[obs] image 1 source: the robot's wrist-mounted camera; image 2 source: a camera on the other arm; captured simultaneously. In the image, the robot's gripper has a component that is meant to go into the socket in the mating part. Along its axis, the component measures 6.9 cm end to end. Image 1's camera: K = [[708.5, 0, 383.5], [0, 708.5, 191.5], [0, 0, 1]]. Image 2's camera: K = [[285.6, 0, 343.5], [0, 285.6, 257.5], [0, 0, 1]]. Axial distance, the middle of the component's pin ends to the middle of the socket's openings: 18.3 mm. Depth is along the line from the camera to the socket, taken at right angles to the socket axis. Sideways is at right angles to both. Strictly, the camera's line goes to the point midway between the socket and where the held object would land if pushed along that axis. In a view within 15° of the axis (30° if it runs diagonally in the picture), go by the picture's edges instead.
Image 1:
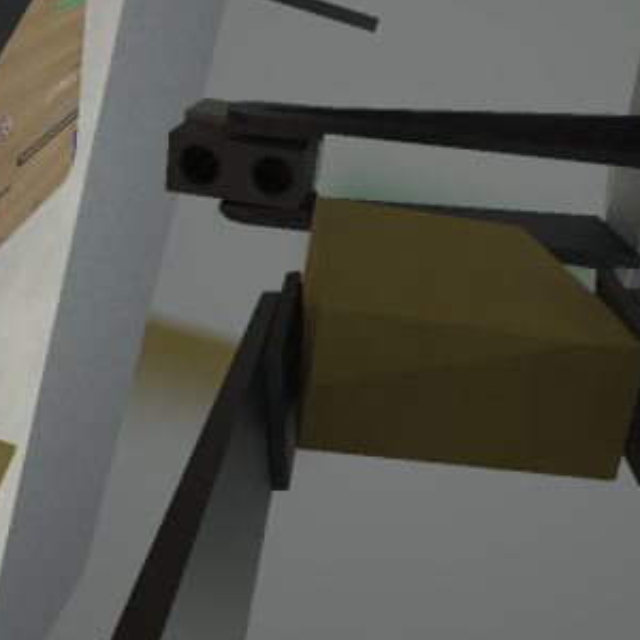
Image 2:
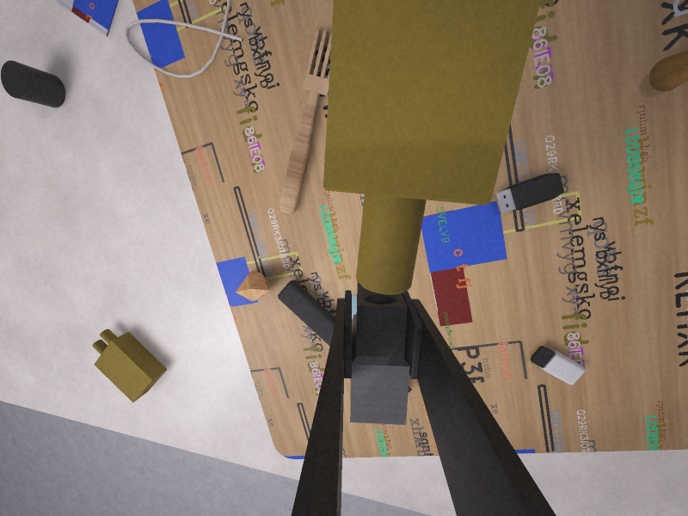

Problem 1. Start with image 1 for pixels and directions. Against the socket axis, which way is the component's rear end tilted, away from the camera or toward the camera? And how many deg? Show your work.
Tip at (402, 233)
50 mm back along its center line: (445, 331)
If it were straight, that would be at (406, 353)
The difference has a component of 32.5 px toward the camera
At about 6.43 px/mm, that's 32.5 / 6.43 = 5.1 mm
Its rear end leans asin(5.1 / 50) = 6° that way, so its tip points away from the camera
Final answer: 6 degrees toward
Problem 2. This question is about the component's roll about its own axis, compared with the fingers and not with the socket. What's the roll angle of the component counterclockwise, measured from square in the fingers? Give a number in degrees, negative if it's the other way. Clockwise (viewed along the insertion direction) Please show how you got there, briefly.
Across its tip, its midline runs from (342, 224) to (461, 242)
Square in the fingers, that would run from (341, 235) to (462, 231)
So it's rolled about 11° clockwise
Final answer: -11
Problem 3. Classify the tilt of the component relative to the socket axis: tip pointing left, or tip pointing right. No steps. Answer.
left
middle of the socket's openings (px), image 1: (234, 171)
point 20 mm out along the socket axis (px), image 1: (213, 196)
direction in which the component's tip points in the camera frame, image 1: [-0.10, -0.22, 0.97]
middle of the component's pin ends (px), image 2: (381, 265)
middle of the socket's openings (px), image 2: (378, 288)
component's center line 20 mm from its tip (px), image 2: (396, 153)
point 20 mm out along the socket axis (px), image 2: (380, 229)
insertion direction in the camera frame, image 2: [0.00, 0.97, 0.23]
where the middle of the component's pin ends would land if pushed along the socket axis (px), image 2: (378, 352)
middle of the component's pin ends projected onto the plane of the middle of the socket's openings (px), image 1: (401, 207)
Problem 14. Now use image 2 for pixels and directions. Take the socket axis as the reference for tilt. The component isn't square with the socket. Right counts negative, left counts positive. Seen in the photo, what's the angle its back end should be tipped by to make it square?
5°
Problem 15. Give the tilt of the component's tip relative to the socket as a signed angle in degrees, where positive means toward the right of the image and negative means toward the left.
-5°
